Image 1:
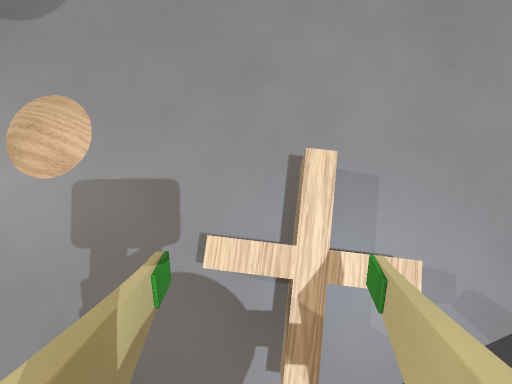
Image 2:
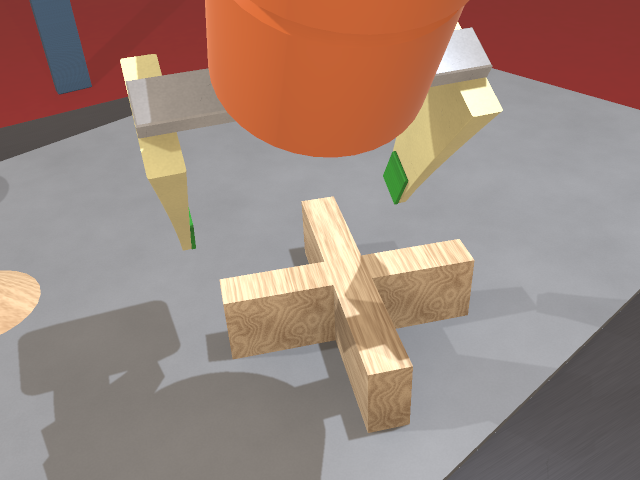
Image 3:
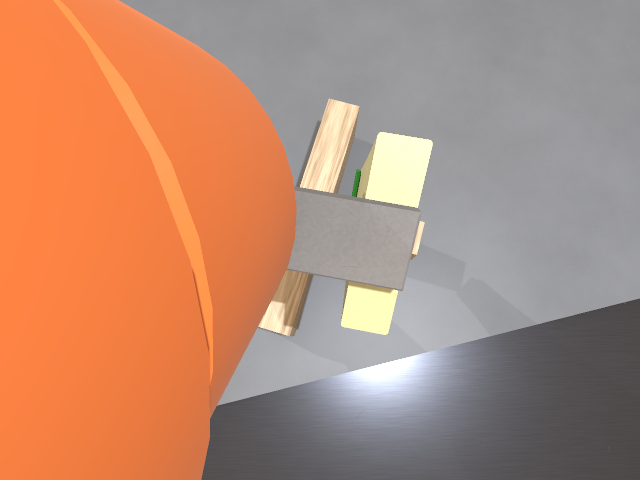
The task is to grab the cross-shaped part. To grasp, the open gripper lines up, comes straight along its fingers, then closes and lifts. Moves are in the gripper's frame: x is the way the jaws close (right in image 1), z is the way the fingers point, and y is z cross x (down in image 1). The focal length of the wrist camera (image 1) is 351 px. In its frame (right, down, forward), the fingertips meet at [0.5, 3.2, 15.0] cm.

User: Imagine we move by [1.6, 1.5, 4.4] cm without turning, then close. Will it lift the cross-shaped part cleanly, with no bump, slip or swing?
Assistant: No

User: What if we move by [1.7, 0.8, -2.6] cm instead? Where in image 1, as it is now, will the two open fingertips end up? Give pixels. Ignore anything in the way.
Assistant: [199, 323] and [432, 329]

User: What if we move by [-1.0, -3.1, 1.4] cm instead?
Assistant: [150, 188] and [343, 189]

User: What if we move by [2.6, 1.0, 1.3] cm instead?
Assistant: [234, 271] and [414, 274]

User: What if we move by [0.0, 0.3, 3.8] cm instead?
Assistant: [190, 231] and [348, 233]

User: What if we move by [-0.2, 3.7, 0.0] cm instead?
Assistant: [173, 334] and [354, 339]

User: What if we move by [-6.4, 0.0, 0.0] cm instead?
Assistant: [25, 263] and [216, 266]

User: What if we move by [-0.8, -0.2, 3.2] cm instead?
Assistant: [171, 229] and [335, 232]

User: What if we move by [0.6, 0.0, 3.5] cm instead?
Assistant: [200, 229] and [362, 232]
